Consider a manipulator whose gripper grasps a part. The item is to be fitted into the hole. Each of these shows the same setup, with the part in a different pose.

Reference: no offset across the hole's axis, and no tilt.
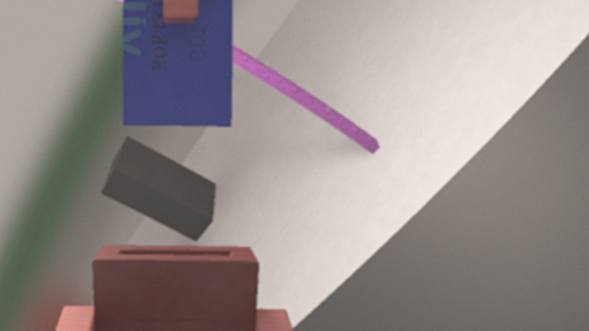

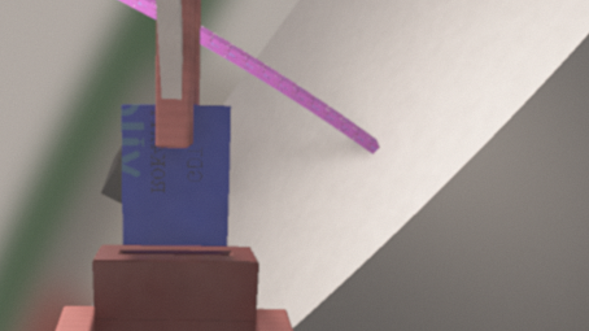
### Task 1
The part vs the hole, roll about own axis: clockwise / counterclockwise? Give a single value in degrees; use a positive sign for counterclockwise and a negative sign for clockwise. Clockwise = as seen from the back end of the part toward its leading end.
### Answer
0

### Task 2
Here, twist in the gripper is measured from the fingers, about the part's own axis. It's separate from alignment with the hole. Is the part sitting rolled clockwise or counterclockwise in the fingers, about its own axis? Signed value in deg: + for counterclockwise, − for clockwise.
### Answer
+9

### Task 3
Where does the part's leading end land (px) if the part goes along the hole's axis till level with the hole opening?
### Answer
(175, 252)

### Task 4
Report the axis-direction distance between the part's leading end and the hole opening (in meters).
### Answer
0.0018 m

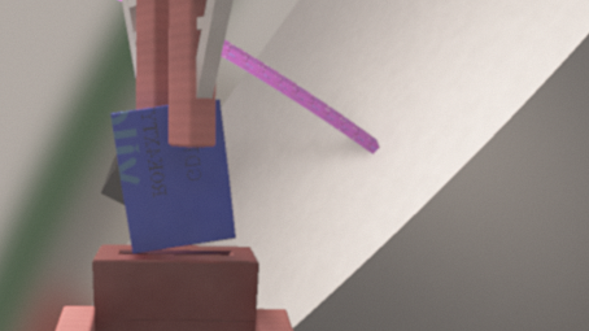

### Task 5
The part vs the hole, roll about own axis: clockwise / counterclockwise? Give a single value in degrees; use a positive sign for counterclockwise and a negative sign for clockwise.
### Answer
+5

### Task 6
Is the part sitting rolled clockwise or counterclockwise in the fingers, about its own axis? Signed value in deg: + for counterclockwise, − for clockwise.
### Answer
-31

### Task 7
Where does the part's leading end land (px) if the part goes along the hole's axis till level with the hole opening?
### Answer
(184, 253)

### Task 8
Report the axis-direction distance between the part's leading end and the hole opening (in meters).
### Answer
0.0019 m

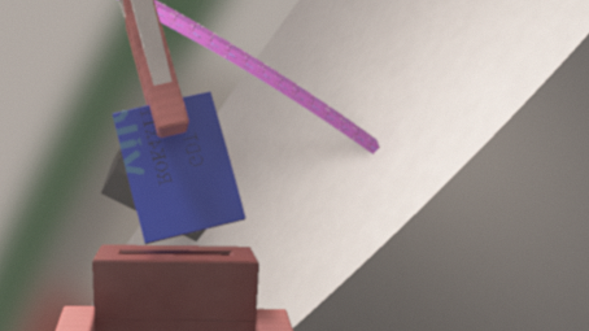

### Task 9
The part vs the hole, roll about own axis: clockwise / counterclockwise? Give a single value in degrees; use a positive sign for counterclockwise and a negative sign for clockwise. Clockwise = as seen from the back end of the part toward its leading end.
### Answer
+4

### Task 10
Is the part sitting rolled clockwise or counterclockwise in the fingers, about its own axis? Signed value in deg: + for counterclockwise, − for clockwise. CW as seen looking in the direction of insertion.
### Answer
0

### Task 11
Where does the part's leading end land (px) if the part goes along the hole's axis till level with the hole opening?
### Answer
(195, 252)

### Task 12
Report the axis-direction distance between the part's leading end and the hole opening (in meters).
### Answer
0.0049 m

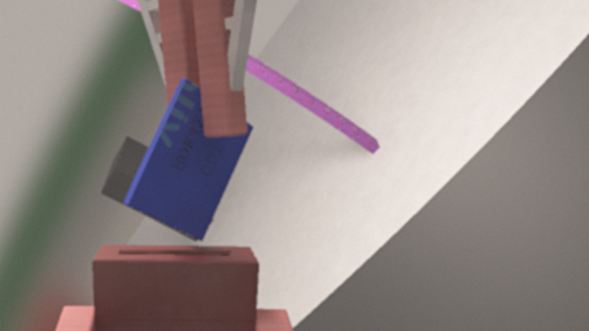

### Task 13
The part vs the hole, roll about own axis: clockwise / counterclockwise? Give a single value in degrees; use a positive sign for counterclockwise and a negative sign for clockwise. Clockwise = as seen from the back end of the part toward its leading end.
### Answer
+36

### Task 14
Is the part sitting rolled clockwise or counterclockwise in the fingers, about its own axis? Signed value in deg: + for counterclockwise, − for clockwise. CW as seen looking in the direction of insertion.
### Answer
-6

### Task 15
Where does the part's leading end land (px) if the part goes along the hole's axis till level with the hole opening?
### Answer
(164, 248)

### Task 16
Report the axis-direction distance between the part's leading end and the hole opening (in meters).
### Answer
0.0062 m
